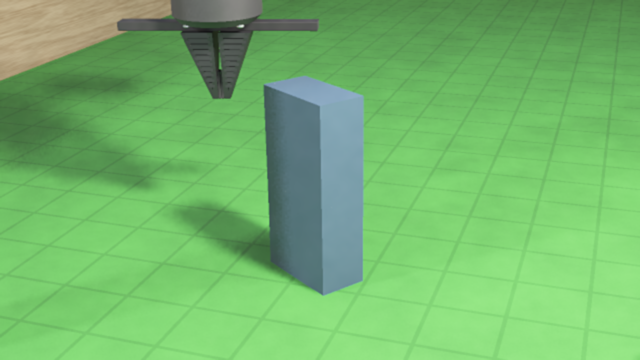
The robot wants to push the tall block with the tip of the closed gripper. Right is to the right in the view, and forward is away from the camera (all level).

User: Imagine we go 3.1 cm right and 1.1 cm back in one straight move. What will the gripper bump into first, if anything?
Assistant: Nothing
